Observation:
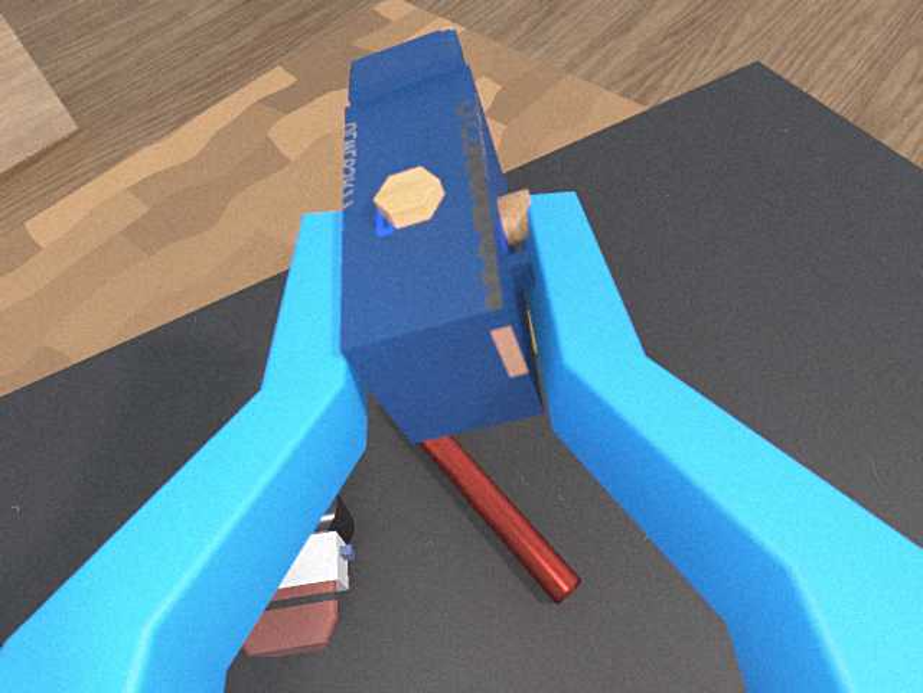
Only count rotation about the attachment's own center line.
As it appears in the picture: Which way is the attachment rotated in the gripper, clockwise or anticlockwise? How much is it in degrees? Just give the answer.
15° anticlockwise
